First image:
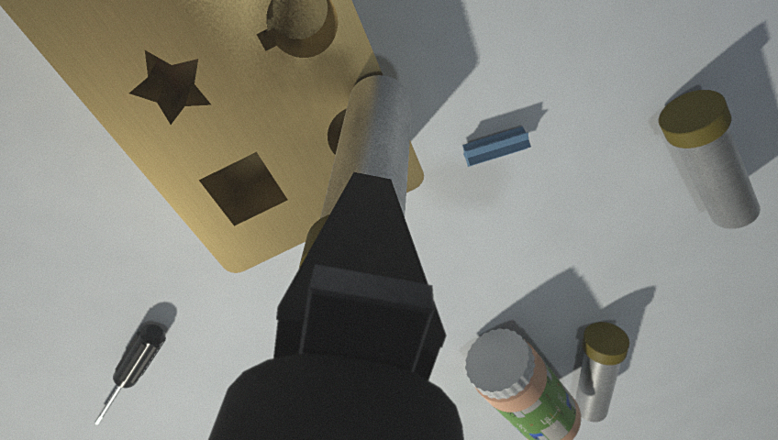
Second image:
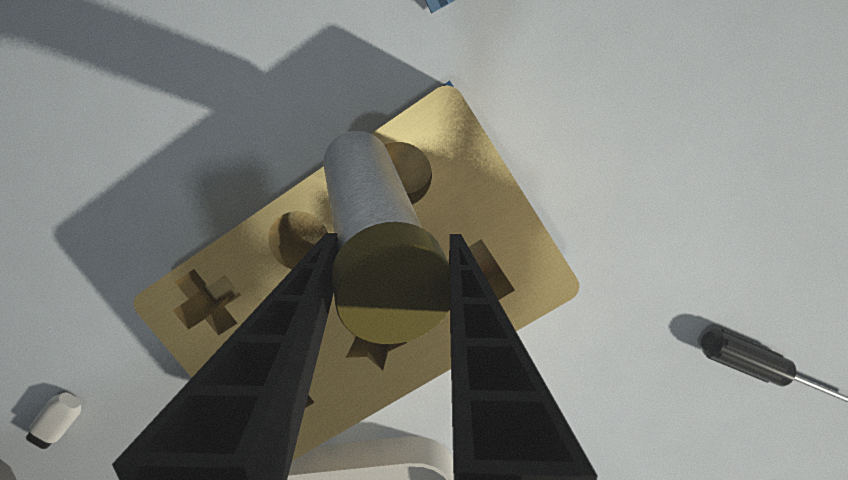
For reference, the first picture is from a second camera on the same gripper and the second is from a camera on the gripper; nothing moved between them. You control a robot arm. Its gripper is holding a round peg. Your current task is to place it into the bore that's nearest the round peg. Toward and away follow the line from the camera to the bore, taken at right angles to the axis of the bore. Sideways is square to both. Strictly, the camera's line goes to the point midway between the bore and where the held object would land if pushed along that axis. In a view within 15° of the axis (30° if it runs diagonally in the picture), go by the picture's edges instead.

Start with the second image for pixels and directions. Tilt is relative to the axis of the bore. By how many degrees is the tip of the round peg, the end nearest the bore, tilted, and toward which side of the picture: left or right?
14° to the left

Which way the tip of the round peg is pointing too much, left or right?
It points too much to the left.

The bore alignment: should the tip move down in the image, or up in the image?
down
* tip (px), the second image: [356, 162]
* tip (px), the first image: [380, 104]

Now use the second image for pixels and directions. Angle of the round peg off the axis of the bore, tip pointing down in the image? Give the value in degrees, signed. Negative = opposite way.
-15

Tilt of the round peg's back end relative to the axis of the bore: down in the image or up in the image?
down
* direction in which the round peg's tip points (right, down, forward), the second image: [-0.21, -0.49, 0.85]
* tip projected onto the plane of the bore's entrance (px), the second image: [358, 160]

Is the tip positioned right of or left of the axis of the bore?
left

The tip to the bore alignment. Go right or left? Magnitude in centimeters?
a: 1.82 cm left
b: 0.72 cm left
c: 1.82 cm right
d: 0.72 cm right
c
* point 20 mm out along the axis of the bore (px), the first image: [366, 153]
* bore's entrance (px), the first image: [358, 135]
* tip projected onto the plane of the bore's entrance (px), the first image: [377, 100]
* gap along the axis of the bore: 0.52 cm
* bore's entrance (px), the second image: [399, 175]
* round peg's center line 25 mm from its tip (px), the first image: [375, 136]
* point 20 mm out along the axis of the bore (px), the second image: [395, 182]
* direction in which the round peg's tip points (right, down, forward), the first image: [0.07, -0.70, 0.71]
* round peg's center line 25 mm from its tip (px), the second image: [363, 185]
